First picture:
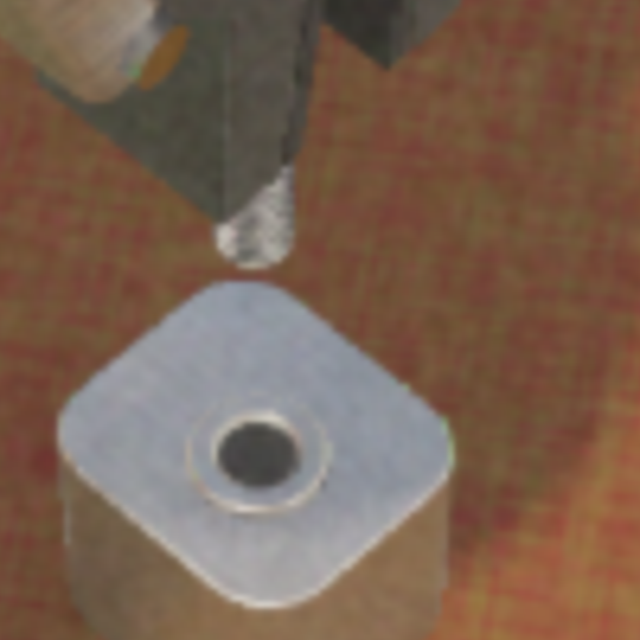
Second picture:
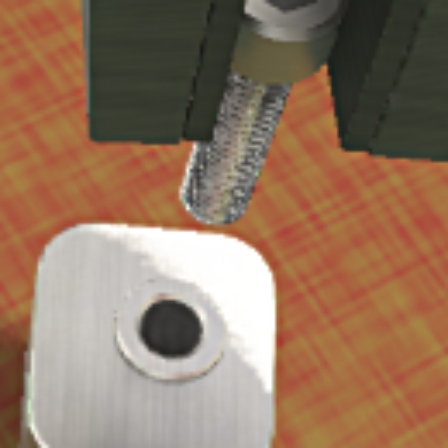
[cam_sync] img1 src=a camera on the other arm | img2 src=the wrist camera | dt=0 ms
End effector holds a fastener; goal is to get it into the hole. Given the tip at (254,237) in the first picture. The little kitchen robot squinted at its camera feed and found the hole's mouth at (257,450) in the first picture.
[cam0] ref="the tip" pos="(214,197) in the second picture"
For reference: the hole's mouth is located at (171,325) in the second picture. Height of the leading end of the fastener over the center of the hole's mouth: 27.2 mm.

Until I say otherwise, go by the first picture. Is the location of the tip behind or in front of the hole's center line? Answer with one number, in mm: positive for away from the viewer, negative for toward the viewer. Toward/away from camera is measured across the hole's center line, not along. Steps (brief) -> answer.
The first picture: tip at (254,237), hole at (257,450)
The second picture: tip at (214,197), hole at (171,325)
Let g be the gap along the axis, d the offset away from the first picture's camera, and s the offset to the right in the first picture
s ≈ -0.3 mm
In the first picture it looks 16.0 mm out along the axis: 0.57 g + 0.82 d = 16.0
In the second picture it looks 11.7 mm out along the axis: 0.45 g - 0.77 d + 0.45 s = 11.7
Solving: g = 27.3 mm, d = 0.6 mm
Final answer: 0.6
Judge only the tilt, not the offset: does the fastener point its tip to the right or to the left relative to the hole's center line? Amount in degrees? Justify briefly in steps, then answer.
Tip at (254,237)
10 mm back along its center line: (254,153)
If it were straight, that would be at (254,153)
The difference has a component of 0.0 px to the left
At about 13.6 px/mm, that's 0.0 / 13.6 = 0.0 mm
Its upper end leans asin(0.0 / 10) = 0° that way
Final answer: 0°
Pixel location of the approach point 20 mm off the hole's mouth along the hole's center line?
(258,301)
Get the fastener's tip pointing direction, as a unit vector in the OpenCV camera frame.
[0.01, 0.45, 0.89]
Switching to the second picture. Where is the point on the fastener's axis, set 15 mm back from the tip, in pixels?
(245,101)
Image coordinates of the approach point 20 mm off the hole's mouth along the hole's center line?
(203,231)
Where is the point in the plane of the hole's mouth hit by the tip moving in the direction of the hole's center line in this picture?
(170,331)
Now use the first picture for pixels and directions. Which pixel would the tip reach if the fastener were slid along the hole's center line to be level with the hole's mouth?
(253,445)
